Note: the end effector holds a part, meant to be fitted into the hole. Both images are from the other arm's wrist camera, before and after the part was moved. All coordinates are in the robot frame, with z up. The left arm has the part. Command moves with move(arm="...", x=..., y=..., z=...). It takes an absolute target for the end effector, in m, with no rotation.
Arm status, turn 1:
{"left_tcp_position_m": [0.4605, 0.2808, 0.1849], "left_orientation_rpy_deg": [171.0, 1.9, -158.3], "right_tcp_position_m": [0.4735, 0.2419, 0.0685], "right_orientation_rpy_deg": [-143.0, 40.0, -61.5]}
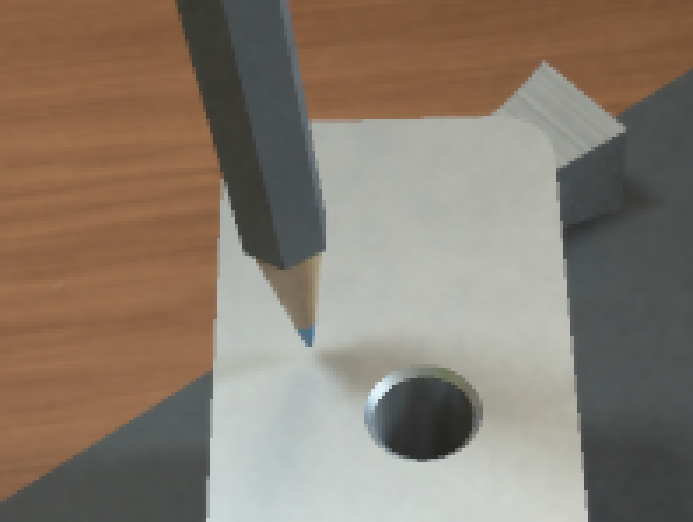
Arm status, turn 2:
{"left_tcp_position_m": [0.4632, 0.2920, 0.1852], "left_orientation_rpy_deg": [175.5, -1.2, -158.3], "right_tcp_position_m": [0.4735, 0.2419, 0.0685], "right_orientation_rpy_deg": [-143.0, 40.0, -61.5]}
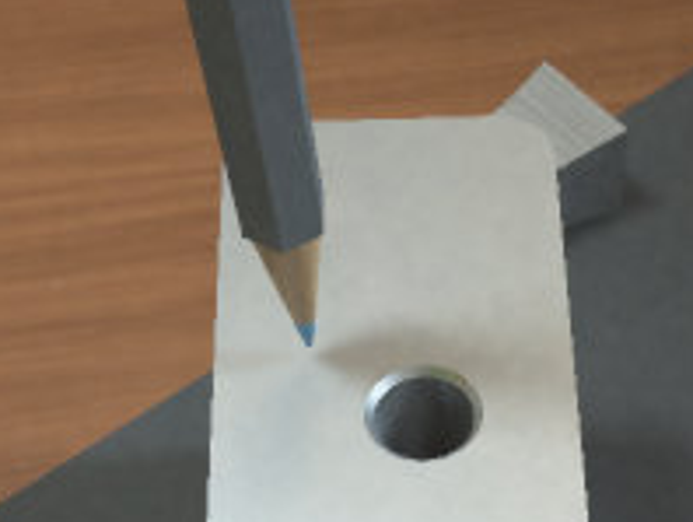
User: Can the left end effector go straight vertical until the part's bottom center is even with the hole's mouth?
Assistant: move(arm="left", x=0.4632, y=0.2920, z=0.1833)
